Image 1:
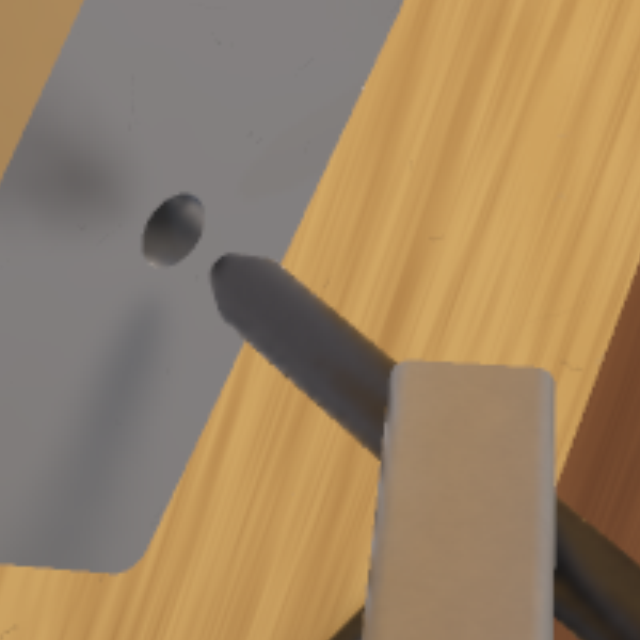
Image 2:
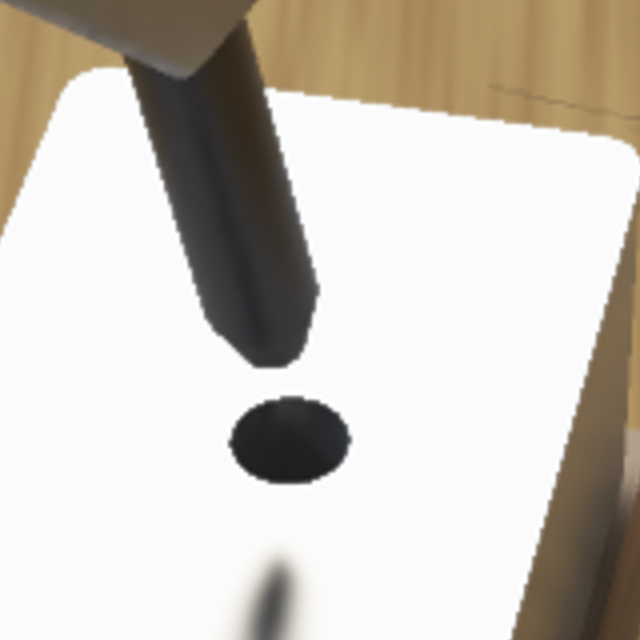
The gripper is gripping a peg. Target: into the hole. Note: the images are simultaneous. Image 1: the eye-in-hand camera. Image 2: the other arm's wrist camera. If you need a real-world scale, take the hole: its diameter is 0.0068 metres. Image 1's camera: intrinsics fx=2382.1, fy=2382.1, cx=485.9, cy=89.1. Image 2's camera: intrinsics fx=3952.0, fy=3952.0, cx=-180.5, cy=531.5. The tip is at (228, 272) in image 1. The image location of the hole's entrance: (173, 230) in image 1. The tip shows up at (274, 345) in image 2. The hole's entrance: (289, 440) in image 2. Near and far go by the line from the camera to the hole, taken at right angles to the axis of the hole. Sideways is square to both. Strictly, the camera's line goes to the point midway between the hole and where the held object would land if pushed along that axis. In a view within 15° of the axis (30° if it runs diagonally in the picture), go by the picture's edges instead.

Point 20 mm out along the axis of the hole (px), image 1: (333, 332)
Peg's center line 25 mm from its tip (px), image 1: (398, 420)
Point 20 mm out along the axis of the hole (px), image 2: (280, 181)
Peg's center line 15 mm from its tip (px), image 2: (218, 153)
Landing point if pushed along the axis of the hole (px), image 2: (278, 443)
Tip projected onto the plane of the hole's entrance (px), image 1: (167, 233)
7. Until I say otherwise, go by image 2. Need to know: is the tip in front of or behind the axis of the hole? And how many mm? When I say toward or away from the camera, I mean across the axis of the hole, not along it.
0 mm
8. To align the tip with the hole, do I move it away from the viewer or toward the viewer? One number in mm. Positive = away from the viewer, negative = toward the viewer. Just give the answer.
0
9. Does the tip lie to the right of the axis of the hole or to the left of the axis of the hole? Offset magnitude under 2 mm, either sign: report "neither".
neither
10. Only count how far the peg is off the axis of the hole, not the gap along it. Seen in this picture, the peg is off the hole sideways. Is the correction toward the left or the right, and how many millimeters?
Toward the right, 1 mm
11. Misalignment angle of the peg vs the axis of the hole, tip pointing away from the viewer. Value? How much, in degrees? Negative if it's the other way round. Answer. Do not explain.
+1
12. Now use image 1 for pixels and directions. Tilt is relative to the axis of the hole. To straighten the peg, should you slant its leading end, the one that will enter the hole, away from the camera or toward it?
toward
